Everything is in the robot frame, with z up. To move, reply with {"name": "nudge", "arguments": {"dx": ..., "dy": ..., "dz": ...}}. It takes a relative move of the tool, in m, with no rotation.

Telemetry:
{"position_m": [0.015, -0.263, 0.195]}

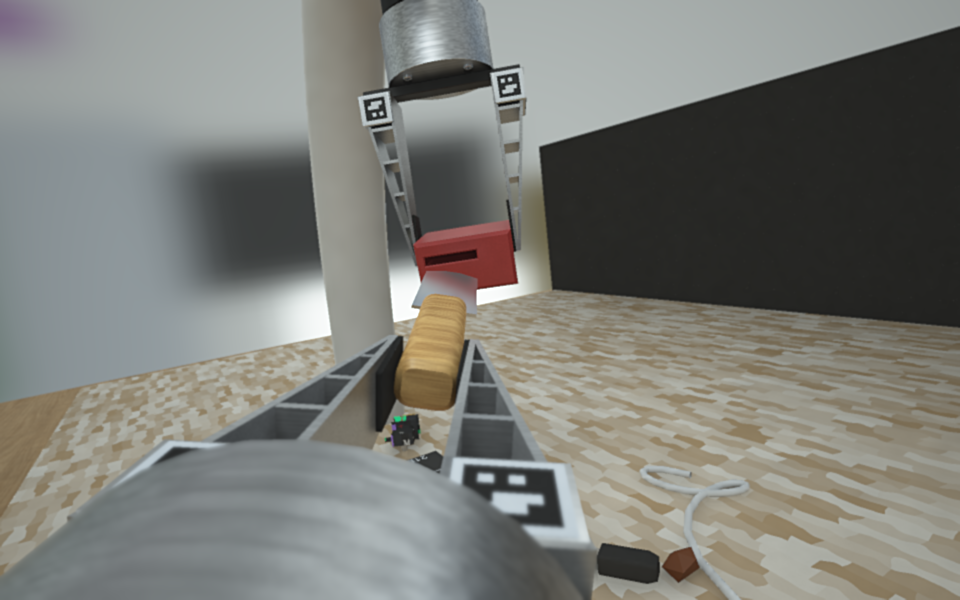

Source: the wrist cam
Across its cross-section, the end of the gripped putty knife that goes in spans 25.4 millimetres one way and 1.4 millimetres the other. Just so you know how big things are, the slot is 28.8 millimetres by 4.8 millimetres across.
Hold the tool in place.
{"name": "nudge", "arguments": {"dx": 0.000, "dy": 0.000, "dz": 0.000}}
